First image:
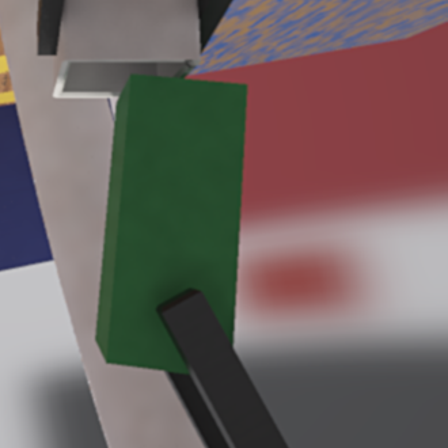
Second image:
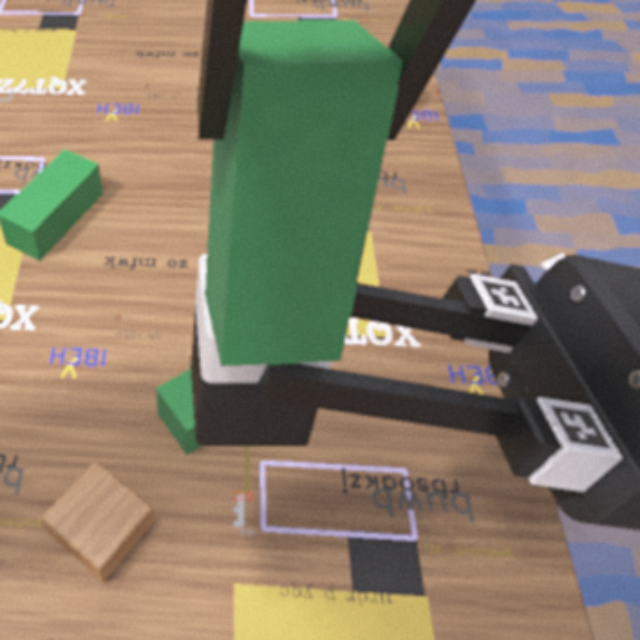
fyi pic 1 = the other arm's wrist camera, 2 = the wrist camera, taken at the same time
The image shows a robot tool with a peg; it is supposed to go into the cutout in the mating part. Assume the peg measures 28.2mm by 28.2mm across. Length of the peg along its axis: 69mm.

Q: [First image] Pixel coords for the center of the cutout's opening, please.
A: (119,80)
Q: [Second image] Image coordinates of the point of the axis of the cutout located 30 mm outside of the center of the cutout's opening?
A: (281,200)
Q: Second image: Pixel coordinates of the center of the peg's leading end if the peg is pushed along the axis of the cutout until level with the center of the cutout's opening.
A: (266,335)
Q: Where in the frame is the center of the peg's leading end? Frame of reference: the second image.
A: (268,326)
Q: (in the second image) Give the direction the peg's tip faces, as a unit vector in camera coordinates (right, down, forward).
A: [0.00, 0.82, 0.58]
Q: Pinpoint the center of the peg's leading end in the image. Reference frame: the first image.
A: (175,94)
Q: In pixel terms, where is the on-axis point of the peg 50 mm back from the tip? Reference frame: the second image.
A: (292,134)
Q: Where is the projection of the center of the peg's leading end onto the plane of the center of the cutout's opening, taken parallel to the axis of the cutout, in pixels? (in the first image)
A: (174,82)
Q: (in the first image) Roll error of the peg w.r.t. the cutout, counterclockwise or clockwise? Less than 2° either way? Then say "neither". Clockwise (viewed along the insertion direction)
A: Counterclockwise
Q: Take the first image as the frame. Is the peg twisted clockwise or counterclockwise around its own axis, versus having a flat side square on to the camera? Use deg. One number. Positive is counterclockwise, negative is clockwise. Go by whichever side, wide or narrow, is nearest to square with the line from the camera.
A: -12.2
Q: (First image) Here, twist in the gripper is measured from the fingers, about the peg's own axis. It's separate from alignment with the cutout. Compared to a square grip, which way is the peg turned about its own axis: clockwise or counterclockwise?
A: Counterclockwise
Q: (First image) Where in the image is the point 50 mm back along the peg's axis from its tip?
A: (161,281)
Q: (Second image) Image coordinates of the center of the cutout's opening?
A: (265,294)
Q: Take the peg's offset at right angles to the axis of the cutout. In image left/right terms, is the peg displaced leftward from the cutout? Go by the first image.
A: No
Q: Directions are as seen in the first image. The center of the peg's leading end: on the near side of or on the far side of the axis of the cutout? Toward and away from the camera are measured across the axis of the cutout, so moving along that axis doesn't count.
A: Far side
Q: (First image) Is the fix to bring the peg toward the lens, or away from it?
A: Toward the lens, 5 mm.
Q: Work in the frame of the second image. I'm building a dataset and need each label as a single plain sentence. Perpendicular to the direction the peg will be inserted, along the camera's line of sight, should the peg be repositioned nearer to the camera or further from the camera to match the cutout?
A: It should be repositioned further from the camera.
